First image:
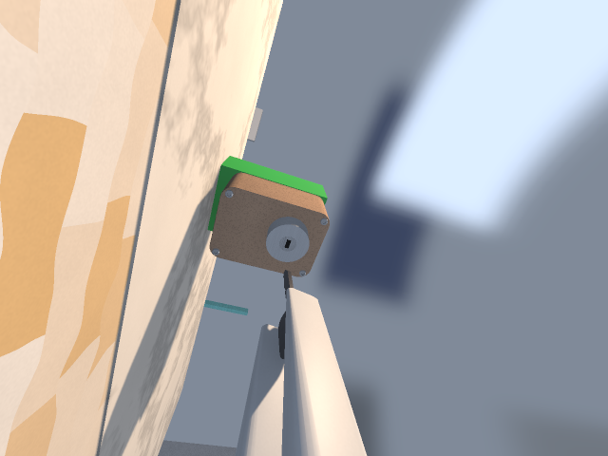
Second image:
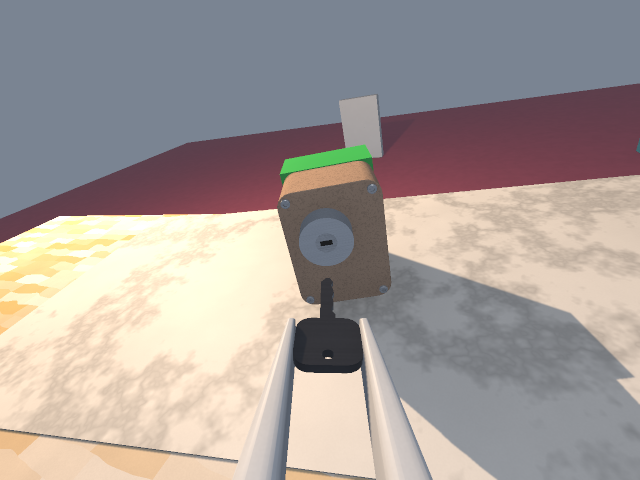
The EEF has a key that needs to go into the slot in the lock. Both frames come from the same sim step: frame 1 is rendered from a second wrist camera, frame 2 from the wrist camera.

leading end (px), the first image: (286, 271)
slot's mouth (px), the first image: (287, 244)
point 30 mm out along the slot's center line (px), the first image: (287, 269)
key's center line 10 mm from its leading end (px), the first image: (287, 282)
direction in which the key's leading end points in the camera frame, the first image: [-0.14, -0.47, 0.87]
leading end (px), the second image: (327, 280)
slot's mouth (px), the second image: (326, 243)
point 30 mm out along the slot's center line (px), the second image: (327, 275)
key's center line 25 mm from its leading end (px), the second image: (327, 314)
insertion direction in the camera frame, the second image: [0.00, -0.49, 0.87]
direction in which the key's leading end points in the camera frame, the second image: [0.02, -0.41, 0.91]
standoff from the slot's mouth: 33 mm
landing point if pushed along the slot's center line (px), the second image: (326, 244)
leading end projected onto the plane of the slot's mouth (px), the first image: (286, 243)

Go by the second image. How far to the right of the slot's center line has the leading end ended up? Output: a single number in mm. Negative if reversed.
0

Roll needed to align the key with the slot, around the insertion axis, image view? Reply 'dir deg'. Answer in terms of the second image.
ccw 10.7

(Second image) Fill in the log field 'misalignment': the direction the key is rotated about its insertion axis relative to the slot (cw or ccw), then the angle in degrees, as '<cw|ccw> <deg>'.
cw 10.7

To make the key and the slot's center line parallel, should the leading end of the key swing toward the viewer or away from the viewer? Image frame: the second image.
toward

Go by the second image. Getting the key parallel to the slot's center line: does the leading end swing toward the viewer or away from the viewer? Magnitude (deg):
4.9° toward
